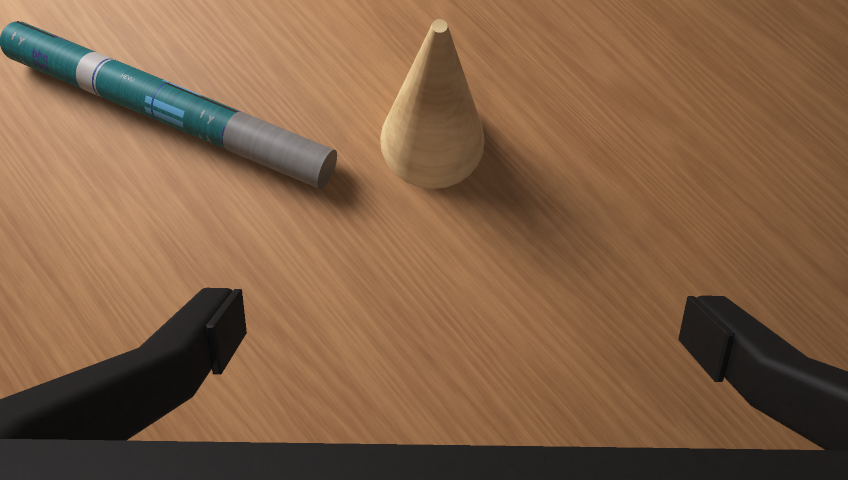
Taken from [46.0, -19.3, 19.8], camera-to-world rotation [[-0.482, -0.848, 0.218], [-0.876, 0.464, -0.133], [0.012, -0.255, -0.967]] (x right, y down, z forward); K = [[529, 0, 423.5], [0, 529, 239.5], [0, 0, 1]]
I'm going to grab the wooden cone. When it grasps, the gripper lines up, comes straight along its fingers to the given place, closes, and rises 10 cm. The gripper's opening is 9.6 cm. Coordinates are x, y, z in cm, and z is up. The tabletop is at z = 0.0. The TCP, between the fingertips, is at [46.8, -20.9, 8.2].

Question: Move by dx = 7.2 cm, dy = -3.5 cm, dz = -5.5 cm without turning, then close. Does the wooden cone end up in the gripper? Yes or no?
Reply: Yes

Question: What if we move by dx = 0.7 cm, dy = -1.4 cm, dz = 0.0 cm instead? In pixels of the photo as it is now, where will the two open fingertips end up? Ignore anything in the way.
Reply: [290, 251] and [713, 258]

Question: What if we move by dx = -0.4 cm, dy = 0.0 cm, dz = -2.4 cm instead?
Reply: [280, 336] and [646, 342]

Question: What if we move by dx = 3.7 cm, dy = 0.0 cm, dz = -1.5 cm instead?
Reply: [205, 193] and [571, 199]

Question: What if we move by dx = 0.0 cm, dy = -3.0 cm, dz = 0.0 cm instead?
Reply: [367, 246] and [788, 253]
